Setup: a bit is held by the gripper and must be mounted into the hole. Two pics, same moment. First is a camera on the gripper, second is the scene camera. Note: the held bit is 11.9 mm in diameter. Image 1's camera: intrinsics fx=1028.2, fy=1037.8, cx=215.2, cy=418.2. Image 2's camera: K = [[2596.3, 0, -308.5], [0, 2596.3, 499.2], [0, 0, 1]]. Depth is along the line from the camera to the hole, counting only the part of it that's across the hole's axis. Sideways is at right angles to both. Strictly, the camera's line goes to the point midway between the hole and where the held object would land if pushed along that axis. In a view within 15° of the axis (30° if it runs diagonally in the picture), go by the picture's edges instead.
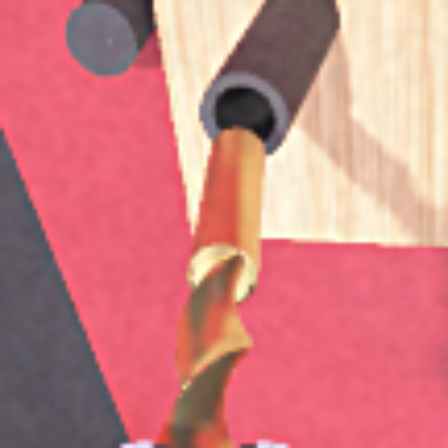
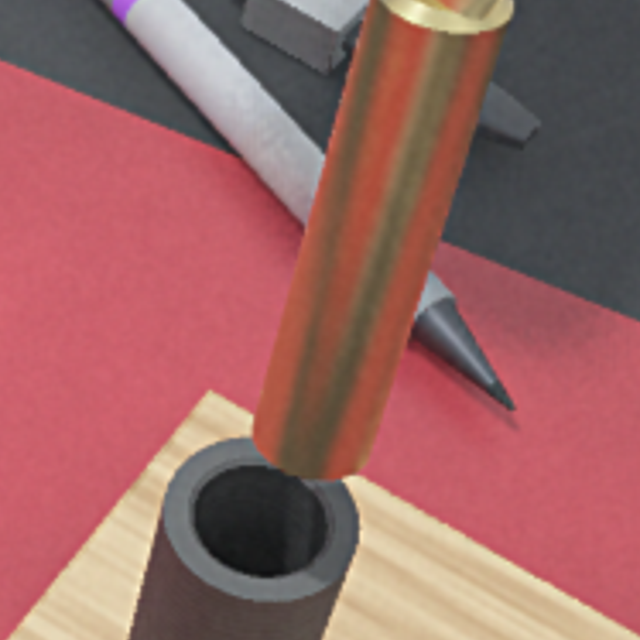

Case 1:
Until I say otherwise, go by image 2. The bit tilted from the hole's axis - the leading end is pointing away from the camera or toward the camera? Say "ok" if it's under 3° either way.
toward

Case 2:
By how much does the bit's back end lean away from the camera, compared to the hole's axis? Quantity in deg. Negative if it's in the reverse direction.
15

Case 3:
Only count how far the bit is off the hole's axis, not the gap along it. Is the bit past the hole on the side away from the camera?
Yes

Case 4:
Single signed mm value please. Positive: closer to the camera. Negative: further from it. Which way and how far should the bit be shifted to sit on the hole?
1.3
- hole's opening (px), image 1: (243,118)
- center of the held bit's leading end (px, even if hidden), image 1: (237,153)
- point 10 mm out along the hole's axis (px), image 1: (230,140)
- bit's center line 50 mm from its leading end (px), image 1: (223,270)
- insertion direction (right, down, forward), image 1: [0.29, -0.66, 0.69]
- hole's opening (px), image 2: (261,517)
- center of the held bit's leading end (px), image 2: (308,448)
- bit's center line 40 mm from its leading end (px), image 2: (408,113)
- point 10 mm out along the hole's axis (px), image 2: (278,463)
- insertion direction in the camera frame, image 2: [0.01, 0.54, 0.84]
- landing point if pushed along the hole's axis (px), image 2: (286,514)
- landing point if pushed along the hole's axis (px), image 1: (252,126)
